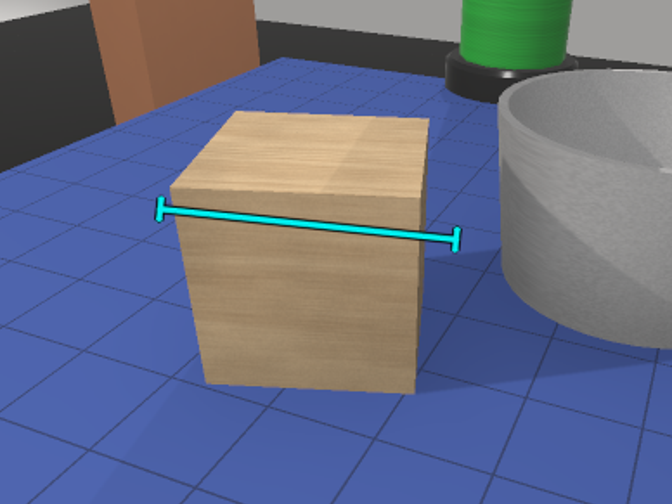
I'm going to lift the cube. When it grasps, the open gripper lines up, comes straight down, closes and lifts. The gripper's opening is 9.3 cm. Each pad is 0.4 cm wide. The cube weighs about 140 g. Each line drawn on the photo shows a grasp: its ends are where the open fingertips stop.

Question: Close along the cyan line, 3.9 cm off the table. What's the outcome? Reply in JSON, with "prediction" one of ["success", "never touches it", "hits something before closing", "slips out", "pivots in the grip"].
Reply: {"prediction": "success"}
